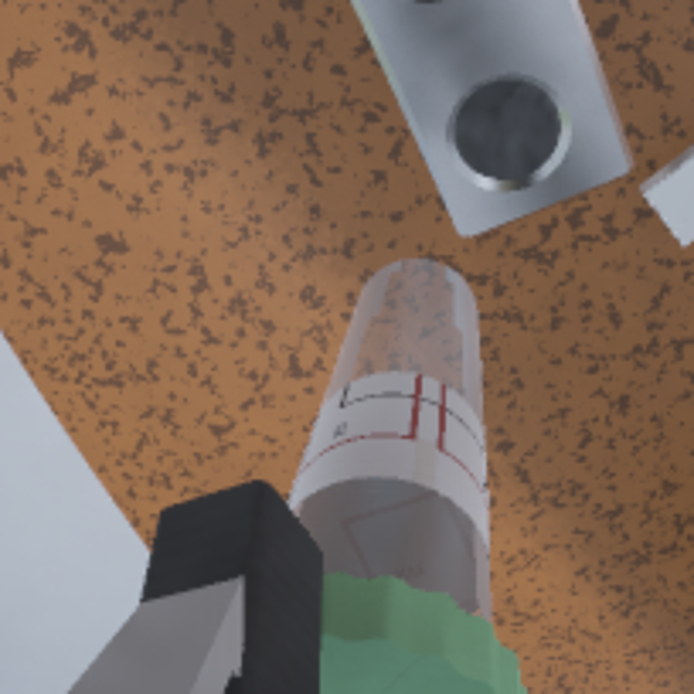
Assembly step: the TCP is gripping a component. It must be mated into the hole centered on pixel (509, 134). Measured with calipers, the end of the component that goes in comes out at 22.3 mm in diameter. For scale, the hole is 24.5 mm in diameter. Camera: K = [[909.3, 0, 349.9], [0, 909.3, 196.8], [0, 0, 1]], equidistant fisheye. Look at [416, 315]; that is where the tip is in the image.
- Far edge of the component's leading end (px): [429, 364]
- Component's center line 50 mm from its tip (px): [399, 439]
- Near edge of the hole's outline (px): [497, 83]
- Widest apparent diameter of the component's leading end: 109 px
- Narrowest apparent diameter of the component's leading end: 102 px
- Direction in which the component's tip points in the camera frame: [0.11, -0.20, 0.97]
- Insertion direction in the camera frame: [0.00, -0.44, 0.90]
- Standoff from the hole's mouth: 46 mm
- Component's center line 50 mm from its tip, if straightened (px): [438, 513]
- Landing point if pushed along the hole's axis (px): [403, 202]
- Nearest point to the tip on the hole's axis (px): [550, 234]
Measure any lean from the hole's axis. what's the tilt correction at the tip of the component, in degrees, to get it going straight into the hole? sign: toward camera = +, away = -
+16°
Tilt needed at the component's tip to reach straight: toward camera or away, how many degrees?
Toward, 16°
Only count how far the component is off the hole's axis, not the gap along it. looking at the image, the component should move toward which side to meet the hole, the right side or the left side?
the right side
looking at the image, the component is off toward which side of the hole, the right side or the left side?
the left side
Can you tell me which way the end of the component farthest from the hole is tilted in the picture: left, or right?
Left
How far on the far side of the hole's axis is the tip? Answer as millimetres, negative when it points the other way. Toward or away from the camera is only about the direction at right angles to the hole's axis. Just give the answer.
+10
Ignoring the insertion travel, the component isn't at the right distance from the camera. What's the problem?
It's too far from the camera.
